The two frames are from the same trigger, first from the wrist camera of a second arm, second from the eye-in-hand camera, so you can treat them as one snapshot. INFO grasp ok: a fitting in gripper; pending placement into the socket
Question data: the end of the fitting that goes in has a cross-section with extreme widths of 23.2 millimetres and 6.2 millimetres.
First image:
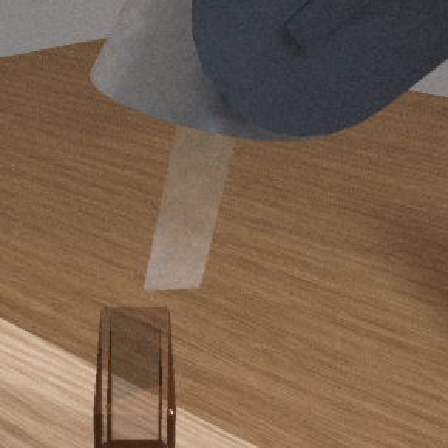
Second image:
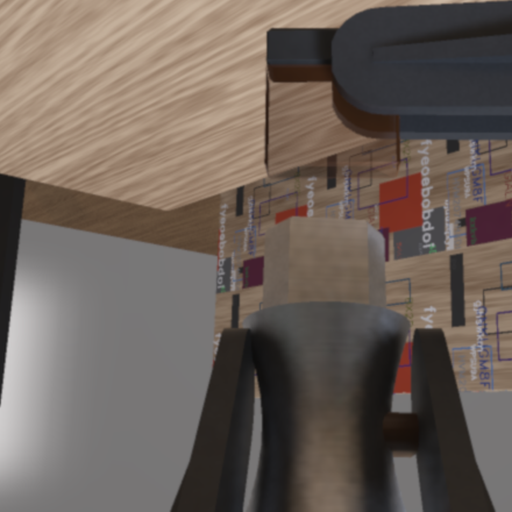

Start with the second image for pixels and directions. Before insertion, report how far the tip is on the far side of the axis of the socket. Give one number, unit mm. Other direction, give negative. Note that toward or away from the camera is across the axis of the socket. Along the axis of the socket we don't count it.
-5.2
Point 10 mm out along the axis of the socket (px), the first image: [135, 281]
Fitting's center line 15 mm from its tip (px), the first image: [204, 140]
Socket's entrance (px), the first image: [135, 353]
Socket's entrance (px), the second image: [332, 171]
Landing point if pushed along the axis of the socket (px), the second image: [326, 163]
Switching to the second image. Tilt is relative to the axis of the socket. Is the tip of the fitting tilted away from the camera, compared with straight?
Yes
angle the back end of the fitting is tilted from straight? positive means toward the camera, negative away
+10°
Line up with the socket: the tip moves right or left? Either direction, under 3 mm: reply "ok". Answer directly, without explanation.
ok
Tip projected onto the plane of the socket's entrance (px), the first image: [176, 349]
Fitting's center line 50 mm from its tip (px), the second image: [326, 503]
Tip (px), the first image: [178, 259]
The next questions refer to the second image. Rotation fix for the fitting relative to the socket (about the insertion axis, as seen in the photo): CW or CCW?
CCW
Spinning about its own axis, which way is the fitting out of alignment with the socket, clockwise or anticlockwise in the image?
It's out clockwise.
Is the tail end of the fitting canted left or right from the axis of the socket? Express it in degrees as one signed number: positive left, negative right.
0
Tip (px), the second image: [327, 224]
